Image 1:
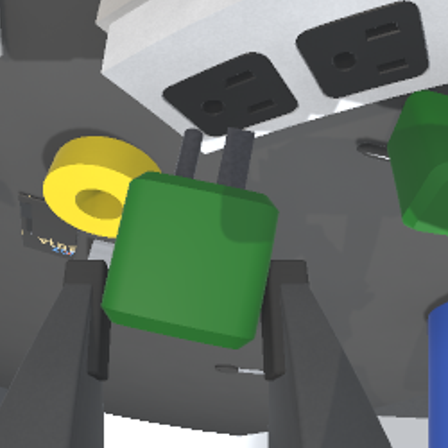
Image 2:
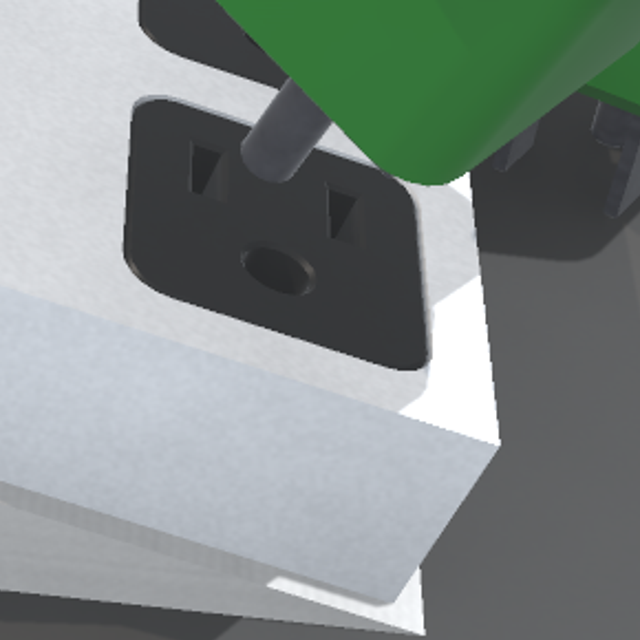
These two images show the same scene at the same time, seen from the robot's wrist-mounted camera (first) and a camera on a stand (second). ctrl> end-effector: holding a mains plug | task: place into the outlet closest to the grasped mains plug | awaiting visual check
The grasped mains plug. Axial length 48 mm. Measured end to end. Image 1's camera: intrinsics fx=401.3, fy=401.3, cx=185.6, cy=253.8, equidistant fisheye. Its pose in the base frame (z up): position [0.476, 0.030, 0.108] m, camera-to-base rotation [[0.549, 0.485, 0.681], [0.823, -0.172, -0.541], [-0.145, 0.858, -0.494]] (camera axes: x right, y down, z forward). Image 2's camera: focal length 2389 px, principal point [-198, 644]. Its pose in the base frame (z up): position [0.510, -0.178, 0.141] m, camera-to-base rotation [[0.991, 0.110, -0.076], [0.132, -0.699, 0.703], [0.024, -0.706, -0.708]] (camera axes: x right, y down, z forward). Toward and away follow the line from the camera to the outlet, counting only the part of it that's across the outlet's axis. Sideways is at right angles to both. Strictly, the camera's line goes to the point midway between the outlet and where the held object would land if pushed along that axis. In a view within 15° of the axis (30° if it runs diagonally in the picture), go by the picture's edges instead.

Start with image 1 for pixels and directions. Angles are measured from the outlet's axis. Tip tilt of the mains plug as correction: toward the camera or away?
As correction, the tip should be tilted 10.1° away from the camera.
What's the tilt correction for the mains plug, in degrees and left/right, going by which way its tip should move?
13.3° left
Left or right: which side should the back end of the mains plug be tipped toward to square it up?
Right
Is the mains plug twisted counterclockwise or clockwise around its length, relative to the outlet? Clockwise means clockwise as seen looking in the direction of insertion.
clockwise
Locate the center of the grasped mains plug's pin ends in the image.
[218, 136]
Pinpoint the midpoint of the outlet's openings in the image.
[232, 100]
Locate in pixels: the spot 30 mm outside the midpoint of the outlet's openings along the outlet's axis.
[239, 204]
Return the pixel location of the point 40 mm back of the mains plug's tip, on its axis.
[183, 298]
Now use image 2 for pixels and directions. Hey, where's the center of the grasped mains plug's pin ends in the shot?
[310, 129]
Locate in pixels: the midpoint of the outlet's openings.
[278, 226]
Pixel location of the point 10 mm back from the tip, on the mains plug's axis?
[370, 50]
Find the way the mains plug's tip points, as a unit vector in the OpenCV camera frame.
[-0.27, 0.42, 0.87]
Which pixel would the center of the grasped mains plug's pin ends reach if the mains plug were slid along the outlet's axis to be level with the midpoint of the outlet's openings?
[251, 241]
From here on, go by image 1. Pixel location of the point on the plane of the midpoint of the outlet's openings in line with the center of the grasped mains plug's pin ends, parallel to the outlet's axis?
[216, 100]
